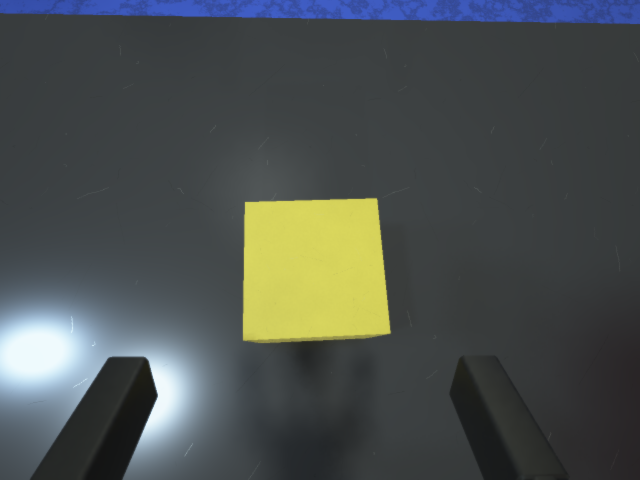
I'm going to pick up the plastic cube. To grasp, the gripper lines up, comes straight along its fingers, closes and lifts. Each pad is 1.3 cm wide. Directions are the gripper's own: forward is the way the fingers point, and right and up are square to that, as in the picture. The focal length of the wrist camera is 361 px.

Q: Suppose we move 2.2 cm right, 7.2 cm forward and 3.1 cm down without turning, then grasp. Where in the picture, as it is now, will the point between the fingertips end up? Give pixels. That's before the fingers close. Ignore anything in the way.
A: (352, 302)

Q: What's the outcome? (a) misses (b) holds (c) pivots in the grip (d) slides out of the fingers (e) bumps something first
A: e
